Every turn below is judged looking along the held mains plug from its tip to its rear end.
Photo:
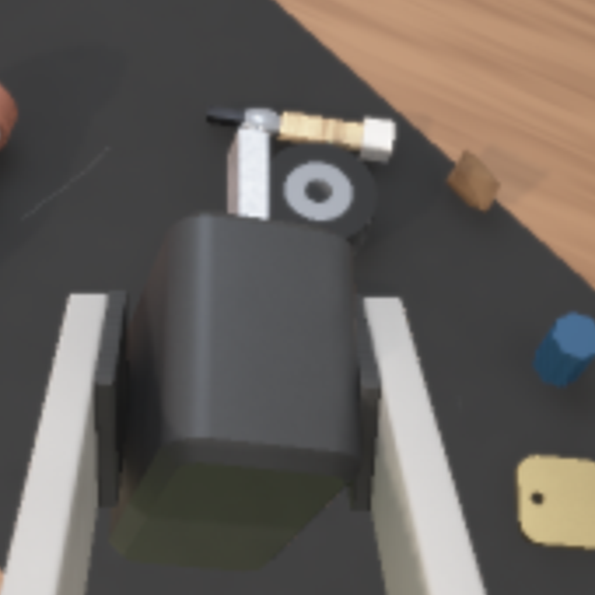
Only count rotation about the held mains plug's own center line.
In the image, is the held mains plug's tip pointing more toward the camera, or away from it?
away

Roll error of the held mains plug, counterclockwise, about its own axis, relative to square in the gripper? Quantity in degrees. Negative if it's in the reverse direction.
13
